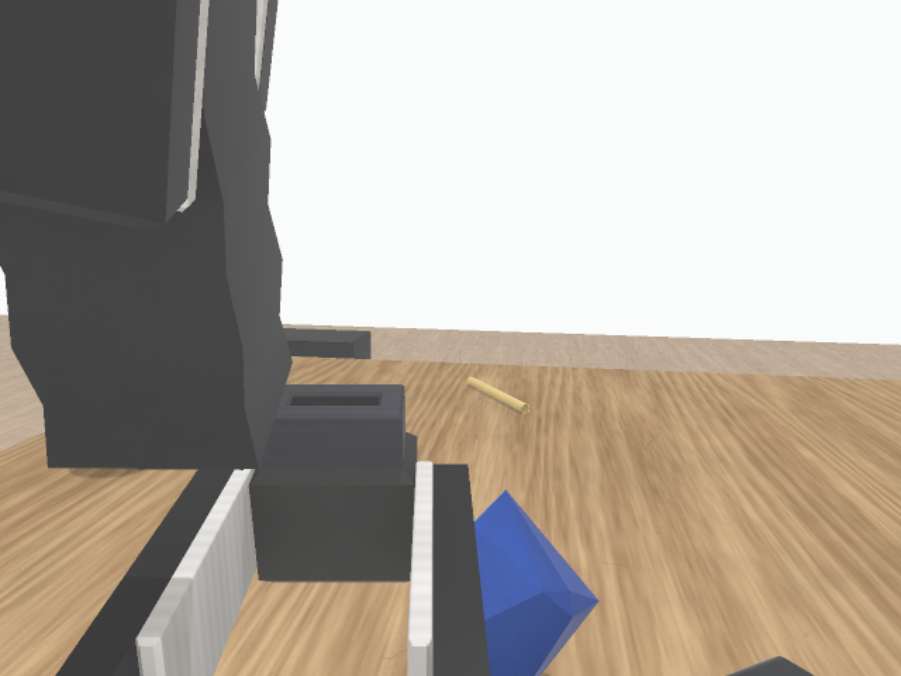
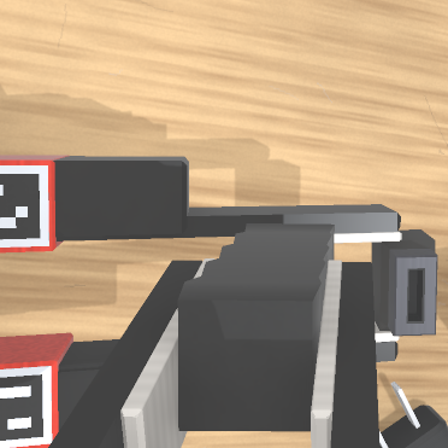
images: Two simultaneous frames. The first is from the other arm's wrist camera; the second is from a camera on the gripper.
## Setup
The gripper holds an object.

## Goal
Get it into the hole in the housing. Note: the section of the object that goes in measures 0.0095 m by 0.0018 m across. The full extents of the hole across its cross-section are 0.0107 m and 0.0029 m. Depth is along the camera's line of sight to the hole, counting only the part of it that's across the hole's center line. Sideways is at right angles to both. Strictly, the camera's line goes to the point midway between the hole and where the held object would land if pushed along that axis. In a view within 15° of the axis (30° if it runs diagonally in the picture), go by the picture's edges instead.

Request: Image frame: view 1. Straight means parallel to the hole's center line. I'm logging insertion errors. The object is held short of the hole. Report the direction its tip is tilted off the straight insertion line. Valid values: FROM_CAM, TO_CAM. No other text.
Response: FROM_CAM
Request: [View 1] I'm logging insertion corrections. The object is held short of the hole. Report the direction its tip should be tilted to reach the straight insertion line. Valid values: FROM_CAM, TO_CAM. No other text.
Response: TO_CAM
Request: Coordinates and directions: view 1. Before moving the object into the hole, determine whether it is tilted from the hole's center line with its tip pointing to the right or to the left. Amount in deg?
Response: Right, 1°
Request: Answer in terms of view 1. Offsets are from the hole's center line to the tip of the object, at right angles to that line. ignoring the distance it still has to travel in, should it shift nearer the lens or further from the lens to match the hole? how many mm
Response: further from the lens, 22.4 mm
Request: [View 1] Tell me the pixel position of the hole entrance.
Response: (334, 398)
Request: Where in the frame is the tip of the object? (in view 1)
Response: (193, 463)
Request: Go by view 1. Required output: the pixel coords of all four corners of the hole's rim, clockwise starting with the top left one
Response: (292, 393), (379, 393), (377, 404), (288, 404)
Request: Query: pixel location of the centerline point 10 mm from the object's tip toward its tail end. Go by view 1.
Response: (175, 365)
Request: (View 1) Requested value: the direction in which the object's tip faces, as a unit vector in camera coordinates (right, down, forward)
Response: [-0.01, 0.87, 0.48]
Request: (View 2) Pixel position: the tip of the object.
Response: (293, 260)
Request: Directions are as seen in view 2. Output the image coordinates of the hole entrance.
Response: (415, 296)
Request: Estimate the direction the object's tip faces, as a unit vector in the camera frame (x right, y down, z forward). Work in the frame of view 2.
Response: [-0.02, -0.07, 1.00]
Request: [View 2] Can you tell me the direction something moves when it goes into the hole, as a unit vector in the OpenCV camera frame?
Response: [-0.14, -0.07, 0.99]
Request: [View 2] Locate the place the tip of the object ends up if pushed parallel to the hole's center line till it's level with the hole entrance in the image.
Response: (292, 253)
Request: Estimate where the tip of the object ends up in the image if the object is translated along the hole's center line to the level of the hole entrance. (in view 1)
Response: (201, 520)
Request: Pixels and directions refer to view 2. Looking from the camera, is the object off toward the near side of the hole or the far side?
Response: Near side
